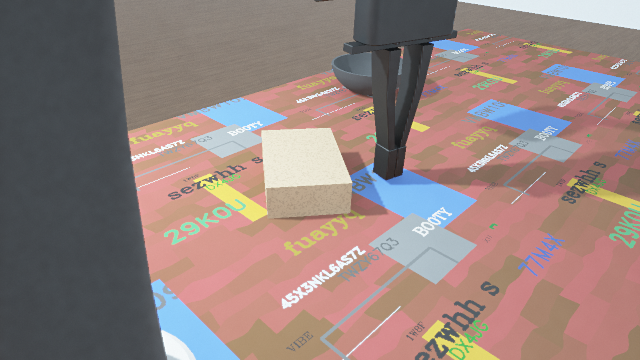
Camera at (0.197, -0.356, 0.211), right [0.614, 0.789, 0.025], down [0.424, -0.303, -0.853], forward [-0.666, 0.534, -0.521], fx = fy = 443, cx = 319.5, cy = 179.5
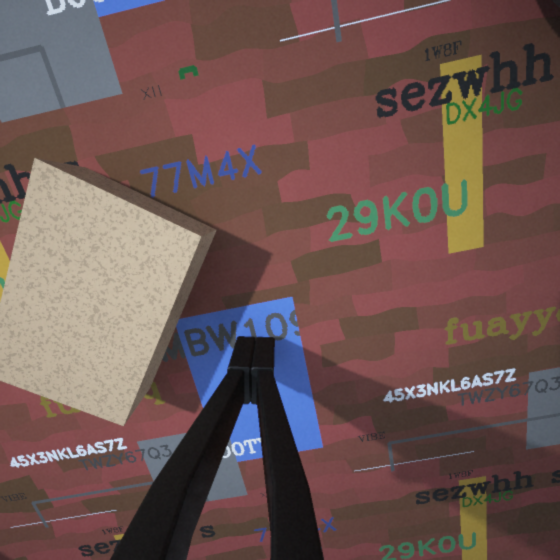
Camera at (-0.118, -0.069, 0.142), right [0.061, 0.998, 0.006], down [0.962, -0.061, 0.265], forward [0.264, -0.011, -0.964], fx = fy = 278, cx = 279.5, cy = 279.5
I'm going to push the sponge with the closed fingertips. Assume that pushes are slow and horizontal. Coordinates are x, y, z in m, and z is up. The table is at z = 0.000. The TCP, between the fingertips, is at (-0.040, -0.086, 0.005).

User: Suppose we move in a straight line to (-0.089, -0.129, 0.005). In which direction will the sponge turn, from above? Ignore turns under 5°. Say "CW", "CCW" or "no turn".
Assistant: CCW

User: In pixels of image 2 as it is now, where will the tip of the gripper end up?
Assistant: (163, 270)
